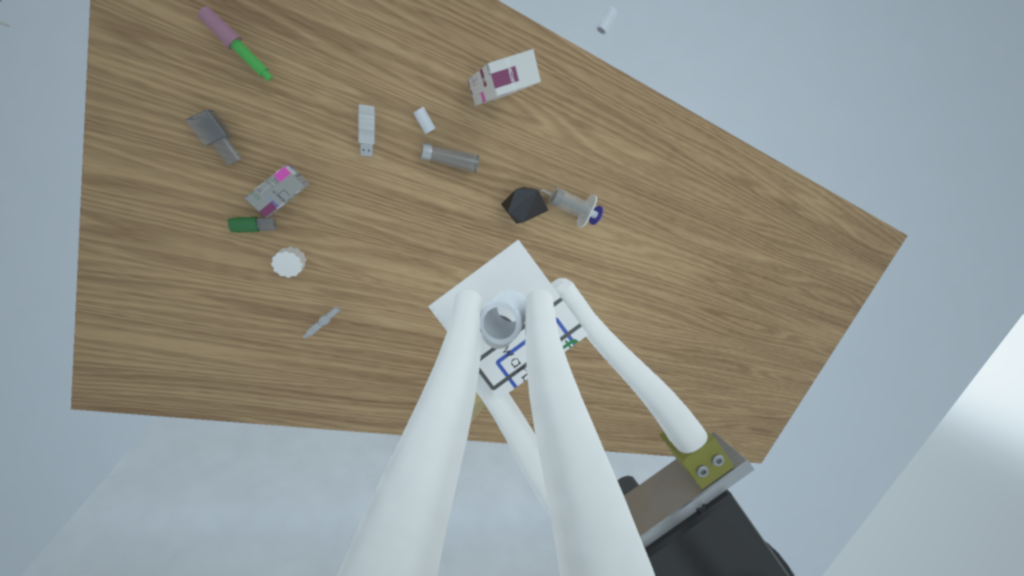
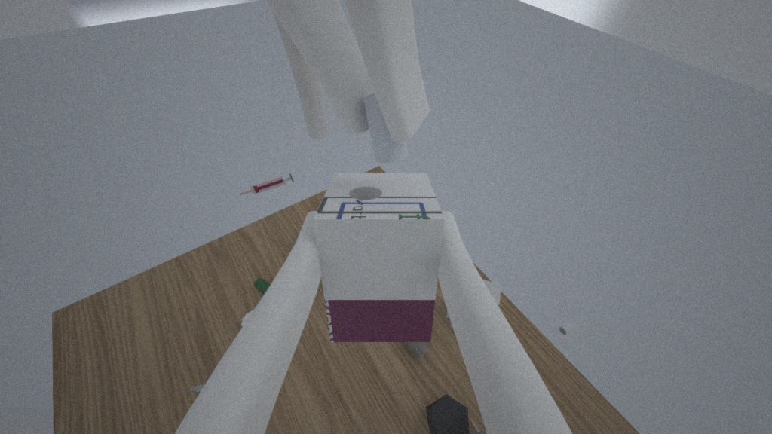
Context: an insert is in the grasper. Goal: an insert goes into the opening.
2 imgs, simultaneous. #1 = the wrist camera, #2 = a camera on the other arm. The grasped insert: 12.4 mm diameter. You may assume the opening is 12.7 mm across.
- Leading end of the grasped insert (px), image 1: x=510, y=308
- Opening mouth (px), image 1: x=498, y=331
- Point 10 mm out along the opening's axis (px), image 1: x=497, y=336
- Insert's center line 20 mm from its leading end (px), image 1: x=501, y=321
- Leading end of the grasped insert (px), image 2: x=391, y=157
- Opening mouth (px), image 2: x=365, y=193
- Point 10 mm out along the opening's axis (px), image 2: x=364, y=167
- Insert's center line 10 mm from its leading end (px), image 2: x=386, y=130
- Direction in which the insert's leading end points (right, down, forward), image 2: [0.16, 0.88, 0.46]
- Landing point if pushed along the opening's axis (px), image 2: x=390, y=187
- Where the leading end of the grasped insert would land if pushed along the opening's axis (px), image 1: x=510, y=304
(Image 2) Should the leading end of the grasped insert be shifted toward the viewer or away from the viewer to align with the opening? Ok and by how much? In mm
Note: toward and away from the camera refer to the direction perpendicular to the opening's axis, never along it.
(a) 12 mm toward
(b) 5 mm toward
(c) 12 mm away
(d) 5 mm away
b
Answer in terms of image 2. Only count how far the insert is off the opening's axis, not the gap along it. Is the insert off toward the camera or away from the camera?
away from the camera
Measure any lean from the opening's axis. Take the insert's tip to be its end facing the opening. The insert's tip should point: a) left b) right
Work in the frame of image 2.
a
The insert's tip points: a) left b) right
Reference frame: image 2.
b
